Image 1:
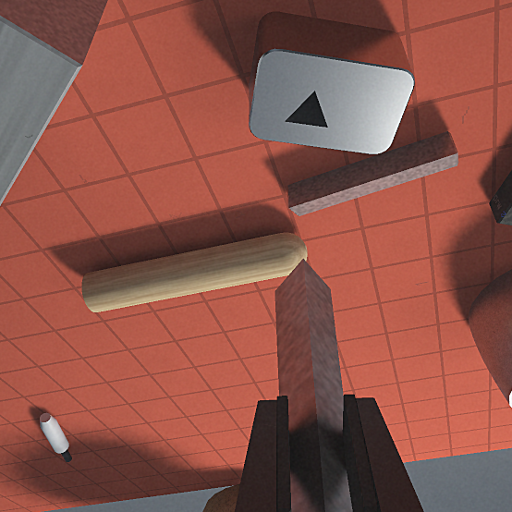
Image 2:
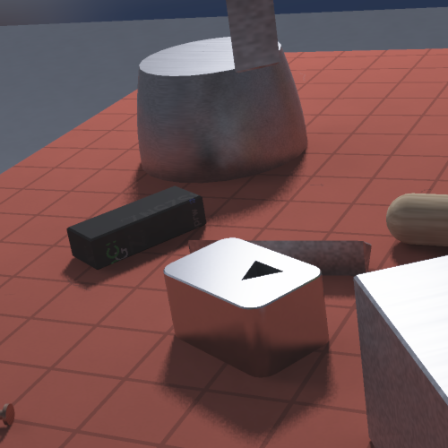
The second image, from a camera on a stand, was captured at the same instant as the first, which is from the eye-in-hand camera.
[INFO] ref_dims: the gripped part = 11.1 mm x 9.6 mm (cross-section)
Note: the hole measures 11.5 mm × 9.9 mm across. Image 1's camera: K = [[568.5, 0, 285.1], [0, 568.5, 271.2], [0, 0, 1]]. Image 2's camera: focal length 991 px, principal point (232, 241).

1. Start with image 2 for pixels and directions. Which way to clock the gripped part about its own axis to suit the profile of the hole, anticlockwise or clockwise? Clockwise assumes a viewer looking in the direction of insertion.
Clockwise
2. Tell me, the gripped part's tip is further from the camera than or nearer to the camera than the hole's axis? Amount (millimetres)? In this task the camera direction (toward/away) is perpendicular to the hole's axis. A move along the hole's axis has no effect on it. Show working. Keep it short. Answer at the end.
Image 2: leading end at (252, 66), hole at (260, 270)
Image 1: leading end at (302, 277), hole at (309, 113)
Let g be the gap along the axis, d the offset away from image 2's camera, and s the offset to the right in image 2
s ≈ 4.8 mm
In image 2 it looks 46.7 mm out along the axis: 0.9 g + 0.44 d = 46.7
In image 1 it looks -4.7 mm across the axis (right is positive): 0.56 d - 0.83 s = -4.7
Solving: g = 52.5 mm, d = -1.3 mm
Answer: Nearer, 1.3 mm
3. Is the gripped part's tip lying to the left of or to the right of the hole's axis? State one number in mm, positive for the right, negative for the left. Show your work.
Leading end at (252, 66), hole at (260, 270)
Gap along the axis ≈ 52.6 mm
Pushed straight in, it lands at (279, 270)
Its miss has a component of 19.1 px to the right
Scale that way ≈ 3.96 px/mm
Offset = 19.1 / 3.96 = 4.8 mm
Answer: +4.8
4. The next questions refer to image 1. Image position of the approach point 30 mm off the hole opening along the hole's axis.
(317, 191)
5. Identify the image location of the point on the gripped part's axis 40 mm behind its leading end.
(319, 483)
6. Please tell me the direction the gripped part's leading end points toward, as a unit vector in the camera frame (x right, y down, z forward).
[-0.05, -0.77, 0.64]
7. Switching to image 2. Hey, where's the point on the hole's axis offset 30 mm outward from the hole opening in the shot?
(244, 159)
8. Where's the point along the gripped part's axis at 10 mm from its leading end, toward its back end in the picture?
(247, 23)
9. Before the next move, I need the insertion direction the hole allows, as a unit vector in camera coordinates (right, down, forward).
[0.14, 0.90, 0.41]
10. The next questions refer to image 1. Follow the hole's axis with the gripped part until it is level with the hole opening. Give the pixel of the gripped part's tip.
(291, 121)
